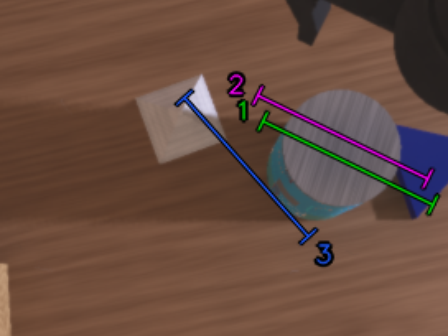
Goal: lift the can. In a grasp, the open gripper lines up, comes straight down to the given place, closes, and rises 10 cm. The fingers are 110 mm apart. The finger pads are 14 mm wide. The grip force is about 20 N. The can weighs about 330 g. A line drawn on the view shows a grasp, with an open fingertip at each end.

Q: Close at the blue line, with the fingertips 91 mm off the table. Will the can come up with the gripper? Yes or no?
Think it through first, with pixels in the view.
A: Open fingertips: (184, 97) and (308, 236)
Way in: clear.
Between the pads: nothing. They close 3 mm to the side of it.
Answer: No
